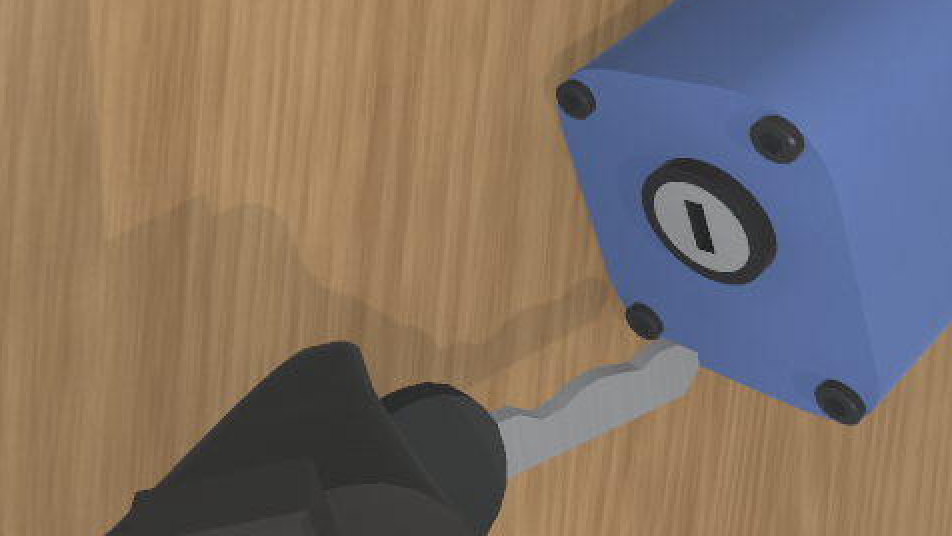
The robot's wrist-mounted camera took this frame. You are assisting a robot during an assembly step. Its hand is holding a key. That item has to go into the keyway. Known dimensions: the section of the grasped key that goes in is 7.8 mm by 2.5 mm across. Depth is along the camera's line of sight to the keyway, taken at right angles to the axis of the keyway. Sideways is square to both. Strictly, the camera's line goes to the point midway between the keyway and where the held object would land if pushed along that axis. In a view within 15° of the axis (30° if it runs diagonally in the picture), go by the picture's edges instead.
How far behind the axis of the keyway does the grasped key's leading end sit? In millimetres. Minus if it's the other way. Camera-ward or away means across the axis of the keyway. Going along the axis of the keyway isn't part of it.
14.1
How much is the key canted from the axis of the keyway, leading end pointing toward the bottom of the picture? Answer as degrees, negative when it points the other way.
14.1
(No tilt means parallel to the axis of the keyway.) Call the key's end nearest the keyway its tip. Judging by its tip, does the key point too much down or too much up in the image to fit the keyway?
down
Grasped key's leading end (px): (691, 356)
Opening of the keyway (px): (699, 226)
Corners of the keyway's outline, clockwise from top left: (683, 199), (702, 204), (716, 254), (697, 248)
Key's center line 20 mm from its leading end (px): (572, 411)
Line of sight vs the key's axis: 54.2°
